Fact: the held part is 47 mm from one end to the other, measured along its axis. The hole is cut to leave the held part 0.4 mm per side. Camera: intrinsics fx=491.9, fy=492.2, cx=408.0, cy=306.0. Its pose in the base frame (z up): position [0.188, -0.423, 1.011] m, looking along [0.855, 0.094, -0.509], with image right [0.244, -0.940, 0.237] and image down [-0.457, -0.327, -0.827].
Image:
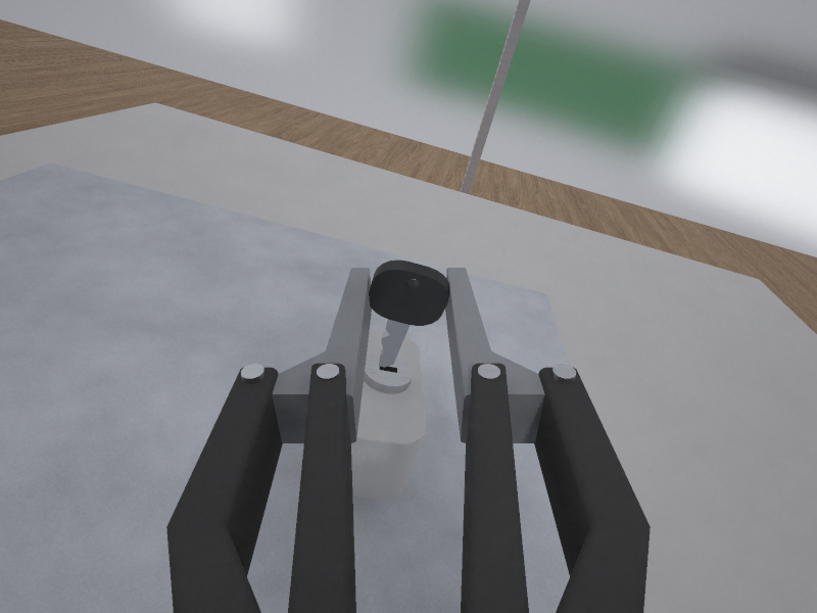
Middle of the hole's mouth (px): [388, 368]
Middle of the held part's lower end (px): [382, 363]
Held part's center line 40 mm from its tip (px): [411, 287]
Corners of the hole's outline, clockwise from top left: [379, 364], [397, 367], [397, 373], [379, 369]
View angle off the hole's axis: 52°
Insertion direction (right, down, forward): [-0.24, 0.83, 0.51]
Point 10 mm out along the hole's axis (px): [393, 349]
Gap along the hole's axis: 25.4 mm
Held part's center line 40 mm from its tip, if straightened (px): [411, 258]
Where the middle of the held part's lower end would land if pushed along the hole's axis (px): [367, 417]
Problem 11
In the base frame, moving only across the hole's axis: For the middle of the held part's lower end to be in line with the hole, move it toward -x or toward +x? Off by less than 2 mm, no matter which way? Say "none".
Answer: +x
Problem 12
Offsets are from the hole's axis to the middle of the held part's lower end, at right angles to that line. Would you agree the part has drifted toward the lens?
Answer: Yes
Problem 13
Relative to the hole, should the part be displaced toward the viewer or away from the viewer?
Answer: Away from the viewer
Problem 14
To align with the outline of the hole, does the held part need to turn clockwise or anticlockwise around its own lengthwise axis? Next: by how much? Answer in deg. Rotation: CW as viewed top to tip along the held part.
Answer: Anticlockwise, 5°
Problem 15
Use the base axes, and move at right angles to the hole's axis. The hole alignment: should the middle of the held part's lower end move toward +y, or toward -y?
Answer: +y
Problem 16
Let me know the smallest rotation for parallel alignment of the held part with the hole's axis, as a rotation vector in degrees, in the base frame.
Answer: [-6, 18, 0]
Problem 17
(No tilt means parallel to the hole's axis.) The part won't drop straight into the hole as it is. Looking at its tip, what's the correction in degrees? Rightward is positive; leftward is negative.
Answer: +3°
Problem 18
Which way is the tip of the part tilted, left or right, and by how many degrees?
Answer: Left, 3 degrees
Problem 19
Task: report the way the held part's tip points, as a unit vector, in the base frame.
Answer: [0.31, 0.10, -0.95]
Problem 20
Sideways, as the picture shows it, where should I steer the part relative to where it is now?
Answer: Further right
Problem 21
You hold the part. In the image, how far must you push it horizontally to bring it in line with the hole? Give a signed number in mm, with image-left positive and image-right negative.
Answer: -2.7 mm
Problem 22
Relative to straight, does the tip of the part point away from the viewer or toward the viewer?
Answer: away
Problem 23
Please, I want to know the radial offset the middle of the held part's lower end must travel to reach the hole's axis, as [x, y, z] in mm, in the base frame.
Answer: [30.3, 1.0, 0.0]
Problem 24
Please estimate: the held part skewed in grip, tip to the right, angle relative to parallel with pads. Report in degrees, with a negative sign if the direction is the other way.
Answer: -14
